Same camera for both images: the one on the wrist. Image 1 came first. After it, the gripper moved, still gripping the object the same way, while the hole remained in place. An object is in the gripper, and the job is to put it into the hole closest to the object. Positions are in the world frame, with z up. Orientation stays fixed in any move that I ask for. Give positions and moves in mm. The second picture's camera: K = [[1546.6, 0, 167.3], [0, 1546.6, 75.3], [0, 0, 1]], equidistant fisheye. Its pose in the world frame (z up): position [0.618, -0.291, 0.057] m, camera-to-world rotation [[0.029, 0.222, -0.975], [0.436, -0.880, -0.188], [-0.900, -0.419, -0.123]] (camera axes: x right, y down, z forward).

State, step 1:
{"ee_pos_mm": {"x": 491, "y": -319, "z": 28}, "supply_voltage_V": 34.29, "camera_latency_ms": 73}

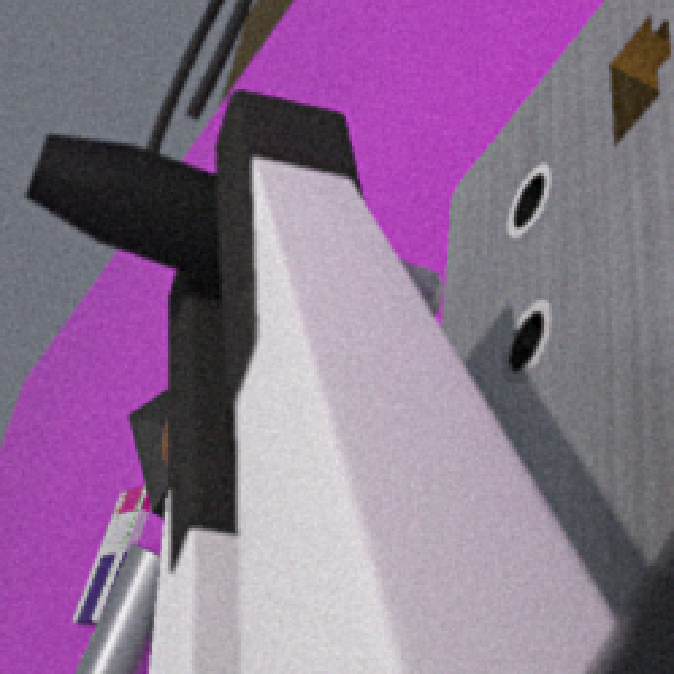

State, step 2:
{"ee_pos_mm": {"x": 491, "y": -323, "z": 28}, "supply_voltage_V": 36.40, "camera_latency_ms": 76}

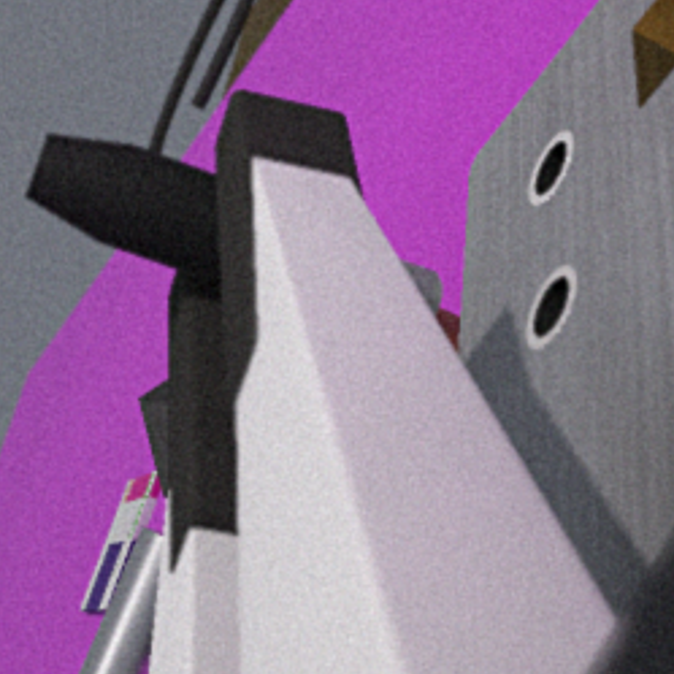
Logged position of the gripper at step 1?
{"x": 491, "y": -319, "z": 28}
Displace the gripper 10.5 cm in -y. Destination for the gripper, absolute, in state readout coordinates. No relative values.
{"x": 491, "y": -428, "z": 28}
